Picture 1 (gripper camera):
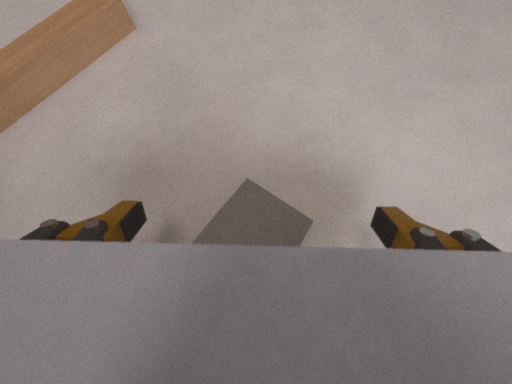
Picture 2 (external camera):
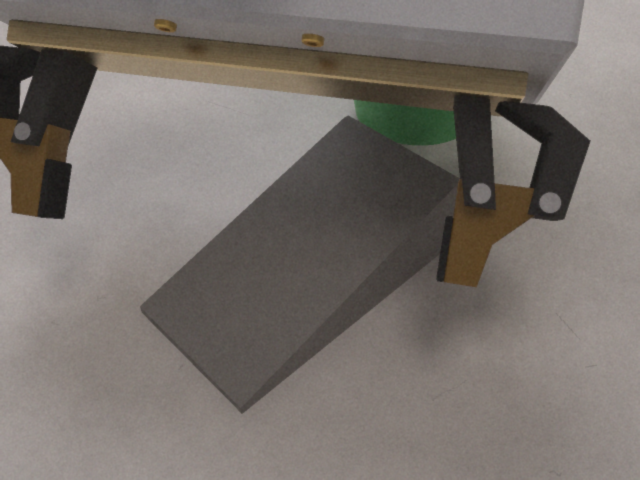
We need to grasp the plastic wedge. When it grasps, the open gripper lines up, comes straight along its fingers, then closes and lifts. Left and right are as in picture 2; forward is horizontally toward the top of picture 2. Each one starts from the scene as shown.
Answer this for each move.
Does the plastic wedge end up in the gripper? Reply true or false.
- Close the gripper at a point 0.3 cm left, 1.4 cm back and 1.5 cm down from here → false
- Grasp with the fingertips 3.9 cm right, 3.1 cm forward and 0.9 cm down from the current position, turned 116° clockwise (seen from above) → false
